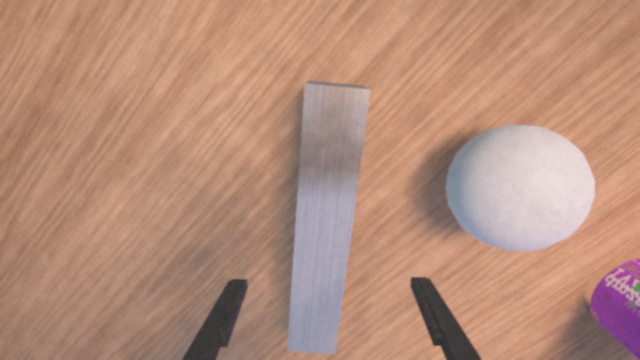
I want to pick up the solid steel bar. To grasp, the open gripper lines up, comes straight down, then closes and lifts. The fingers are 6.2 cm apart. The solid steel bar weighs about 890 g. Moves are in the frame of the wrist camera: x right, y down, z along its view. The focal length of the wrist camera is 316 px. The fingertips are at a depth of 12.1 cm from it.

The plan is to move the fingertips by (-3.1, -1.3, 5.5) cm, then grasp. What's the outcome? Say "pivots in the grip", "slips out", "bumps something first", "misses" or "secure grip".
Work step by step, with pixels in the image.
Open fingertips: (214, 226) and (325, 225)
Their height above the table: 0.5 cm
Way in: a finger hits the solid steel bar at (329, 247).
Answer: bumps something first

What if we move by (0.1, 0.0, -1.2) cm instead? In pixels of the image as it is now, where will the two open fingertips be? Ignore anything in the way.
(243, 293) and (423, 292)

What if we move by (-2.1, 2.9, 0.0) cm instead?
(194, 359) and (356, 358)
